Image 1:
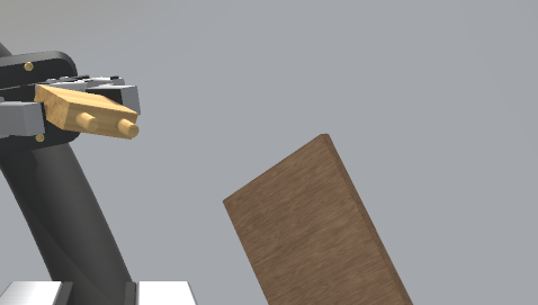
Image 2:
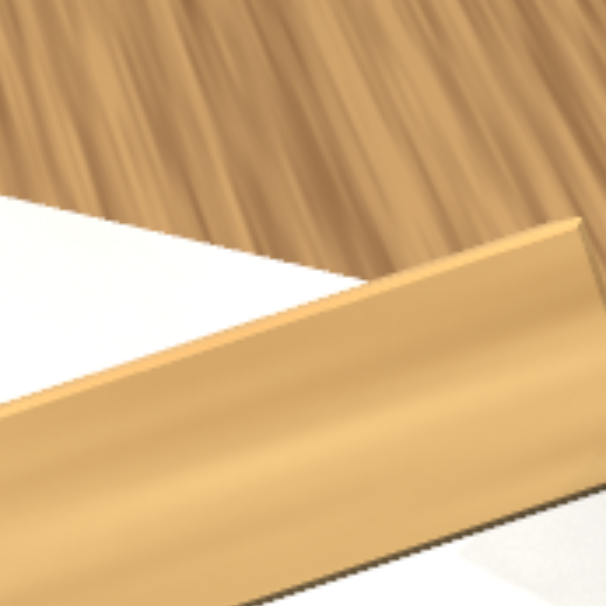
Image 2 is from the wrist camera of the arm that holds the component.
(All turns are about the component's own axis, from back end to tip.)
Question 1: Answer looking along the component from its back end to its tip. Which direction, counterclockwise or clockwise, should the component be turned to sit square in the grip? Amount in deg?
Clockwise, 18.2 degrees

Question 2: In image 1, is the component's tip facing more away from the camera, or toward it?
Toward
